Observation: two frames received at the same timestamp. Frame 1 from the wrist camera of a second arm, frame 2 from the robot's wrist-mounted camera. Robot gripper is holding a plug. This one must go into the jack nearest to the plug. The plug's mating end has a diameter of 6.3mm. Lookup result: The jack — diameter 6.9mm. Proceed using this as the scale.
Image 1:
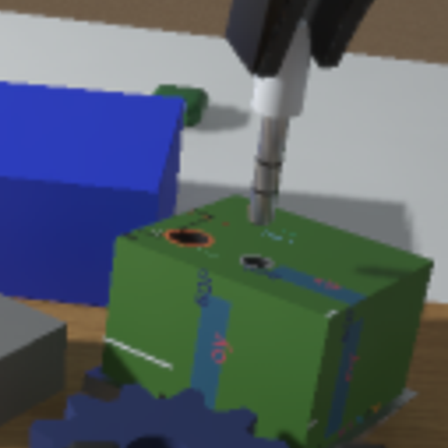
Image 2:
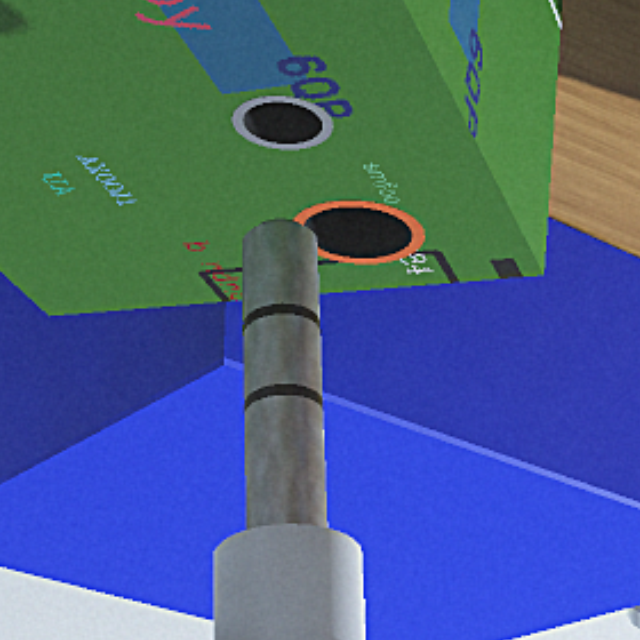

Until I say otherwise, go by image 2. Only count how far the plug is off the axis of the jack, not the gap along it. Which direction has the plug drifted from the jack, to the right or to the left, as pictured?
It has drifted to the right.
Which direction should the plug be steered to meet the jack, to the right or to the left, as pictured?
It should be steered to the left.
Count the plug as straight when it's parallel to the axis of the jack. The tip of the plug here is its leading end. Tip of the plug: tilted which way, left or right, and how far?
7° to the left
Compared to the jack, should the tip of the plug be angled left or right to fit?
Right.
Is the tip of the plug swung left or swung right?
It's swung left.
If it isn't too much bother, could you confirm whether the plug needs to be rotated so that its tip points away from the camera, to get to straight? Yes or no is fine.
No
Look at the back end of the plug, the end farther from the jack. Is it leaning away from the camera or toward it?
Toward it
